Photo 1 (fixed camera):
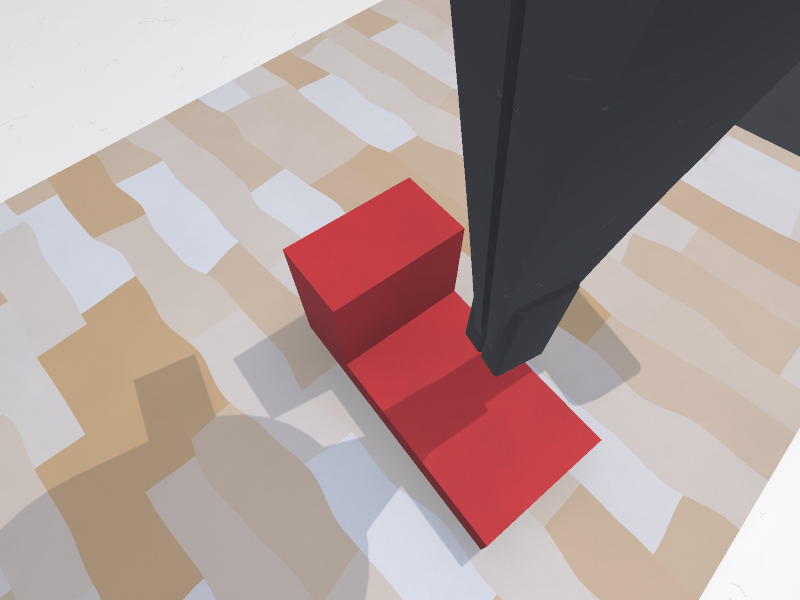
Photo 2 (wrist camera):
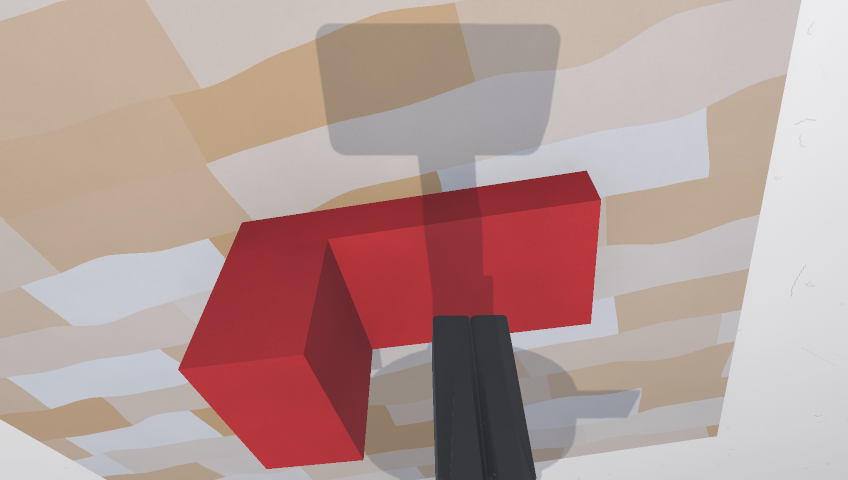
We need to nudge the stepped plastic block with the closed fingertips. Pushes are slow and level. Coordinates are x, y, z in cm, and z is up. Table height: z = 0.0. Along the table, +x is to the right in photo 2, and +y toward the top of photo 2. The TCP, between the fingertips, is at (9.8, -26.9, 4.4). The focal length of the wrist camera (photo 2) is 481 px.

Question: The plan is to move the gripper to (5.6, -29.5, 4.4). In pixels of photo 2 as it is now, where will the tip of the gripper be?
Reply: (316, 395)

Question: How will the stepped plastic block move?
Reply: It slides along with almost no turn.

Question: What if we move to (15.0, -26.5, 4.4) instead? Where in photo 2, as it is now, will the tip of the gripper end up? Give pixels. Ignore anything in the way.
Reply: (677, 324)

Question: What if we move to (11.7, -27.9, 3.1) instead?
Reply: (525, 324)
